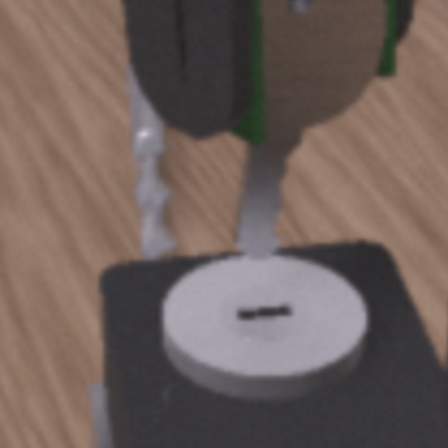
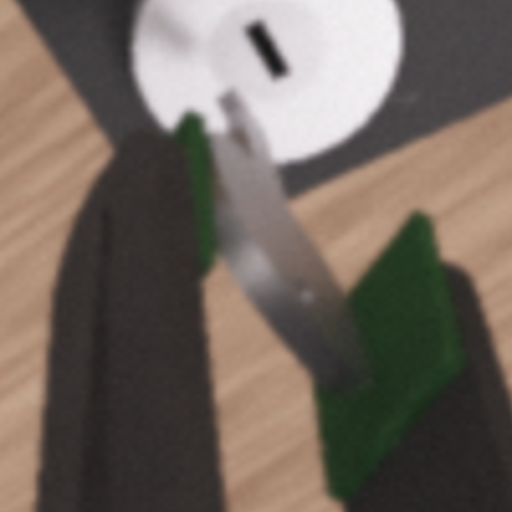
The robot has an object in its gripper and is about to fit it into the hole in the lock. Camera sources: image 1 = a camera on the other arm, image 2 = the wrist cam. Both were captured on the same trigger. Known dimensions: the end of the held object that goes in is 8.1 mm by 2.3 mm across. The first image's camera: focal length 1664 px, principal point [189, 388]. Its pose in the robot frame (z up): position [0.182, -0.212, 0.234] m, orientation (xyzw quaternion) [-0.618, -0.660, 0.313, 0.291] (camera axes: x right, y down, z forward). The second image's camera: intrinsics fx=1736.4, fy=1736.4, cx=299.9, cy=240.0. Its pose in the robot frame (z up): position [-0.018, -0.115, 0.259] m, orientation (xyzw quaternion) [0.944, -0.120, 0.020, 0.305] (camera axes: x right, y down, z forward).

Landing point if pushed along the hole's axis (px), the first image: [257, 293]
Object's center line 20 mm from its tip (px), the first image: [273, 148]
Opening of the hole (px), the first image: [264, 313]
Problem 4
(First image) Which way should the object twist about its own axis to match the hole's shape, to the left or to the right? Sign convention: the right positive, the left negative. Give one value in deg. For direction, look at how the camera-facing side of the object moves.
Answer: -7
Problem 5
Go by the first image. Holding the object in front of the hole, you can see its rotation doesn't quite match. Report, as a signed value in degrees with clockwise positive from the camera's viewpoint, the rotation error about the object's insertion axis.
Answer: -7 degrees
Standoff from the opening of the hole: 7.3 mm
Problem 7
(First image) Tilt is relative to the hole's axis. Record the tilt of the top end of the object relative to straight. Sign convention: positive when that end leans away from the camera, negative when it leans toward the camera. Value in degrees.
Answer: -4°
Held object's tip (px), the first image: [258, 255]
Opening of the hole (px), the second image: [267, 50]
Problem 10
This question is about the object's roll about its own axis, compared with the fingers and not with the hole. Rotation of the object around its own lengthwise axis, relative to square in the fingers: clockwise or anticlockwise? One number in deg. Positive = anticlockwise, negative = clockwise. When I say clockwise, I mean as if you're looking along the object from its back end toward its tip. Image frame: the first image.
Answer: -26
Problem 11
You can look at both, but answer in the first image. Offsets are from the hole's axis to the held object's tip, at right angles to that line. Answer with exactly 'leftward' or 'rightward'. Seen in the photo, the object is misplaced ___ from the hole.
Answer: leftward
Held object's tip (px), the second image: [234, 101]
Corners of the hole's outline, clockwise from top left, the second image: [241, 27], [261, 17], [293, 73], [273, 82]
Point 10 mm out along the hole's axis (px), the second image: [276, 93]
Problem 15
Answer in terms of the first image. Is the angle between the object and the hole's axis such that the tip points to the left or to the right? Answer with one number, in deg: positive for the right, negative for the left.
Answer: -5
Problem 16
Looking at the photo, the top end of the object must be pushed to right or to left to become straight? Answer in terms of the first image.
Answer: left
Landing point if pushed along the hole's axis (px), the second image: [229, 70]
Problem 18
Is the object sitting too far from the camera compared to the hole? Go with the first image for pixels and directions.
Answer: Yes
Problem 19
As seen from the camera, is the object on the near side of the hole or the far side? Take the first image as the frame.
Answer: far
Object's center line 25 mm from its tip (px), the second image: [262, 202]
